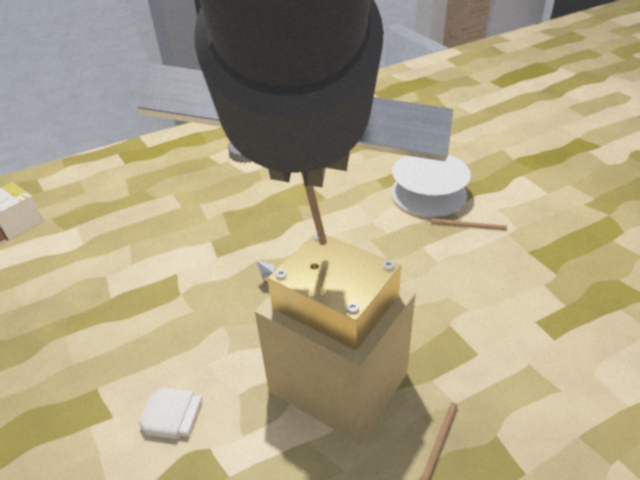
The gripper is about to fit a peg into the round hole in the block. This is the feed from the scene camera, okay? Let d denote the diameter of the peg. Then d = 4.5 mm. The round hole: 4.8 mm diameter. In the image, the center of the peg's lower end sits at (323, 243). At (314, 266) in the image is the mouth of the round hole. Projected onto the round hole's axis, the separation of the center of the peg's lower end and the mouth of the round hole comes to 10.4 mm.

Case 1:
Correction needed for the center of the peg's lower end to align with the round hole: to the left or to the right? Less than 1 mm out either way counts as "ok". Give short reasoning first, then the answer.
Leading end at (323, 243), round hole at (314, 266)
Gap along the axis ≈ 10.4 mm
Pushed straight in, it lands at (324, 256)
Its miss has a component of 10.0 px to the right
Scale that way ≈ 1.76 px/mm
Offset = 10.0 / 1.76 = 5.7 mm
Final answer: Left

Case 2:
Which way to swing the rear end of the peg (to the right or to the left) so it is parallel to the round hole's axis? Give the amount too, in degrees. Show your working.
Leading end at (323, 243)
30 mm back along its center line: (312, 200)
If it were straight, that would be at (321, 200)
The difference has a component of 8.8 px to the left
At about 1.9 px/mm, that's 8.8 / 1.9 = 4.6 mm
Its rear end leans asin(4.6 / 30) = 9° that way, so its leading end points to the right
Final answer: Right, 9°

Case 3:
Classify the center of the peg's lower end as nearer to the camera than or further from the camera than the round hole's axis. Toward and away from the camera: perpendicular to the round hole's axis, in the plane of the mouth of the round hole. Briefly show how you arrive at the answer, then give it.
Leading end at (323, 243), round hole at (314, 266)
Gap along the axis ≈ 10.4 mm
Pushed straight in, it lands at (324, 256)
Its miss has a component of 8.9 px further from the camera
Scale that way ≈ 1.2 px/mm
Offset = 8.9 / 1.2 = 7.4 mm
Final answer: Further

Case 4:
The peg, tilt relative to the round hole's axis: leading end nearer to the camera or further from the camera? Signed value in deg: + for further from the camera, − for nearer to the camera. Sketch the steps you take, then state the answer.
If it were straight, the peg would be seen about 49° from end-on
It's seen about 51° from end-on
Its rear end leans 51 - 49 = 2° further from the camera, so its leading end points nearer to the camera
Final answer: -2
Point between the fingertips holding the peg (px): (300, 166)
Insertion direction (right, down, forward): [0.04, 0.76, 0.65]
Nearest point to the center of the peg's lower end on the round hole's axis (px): (313, 252)
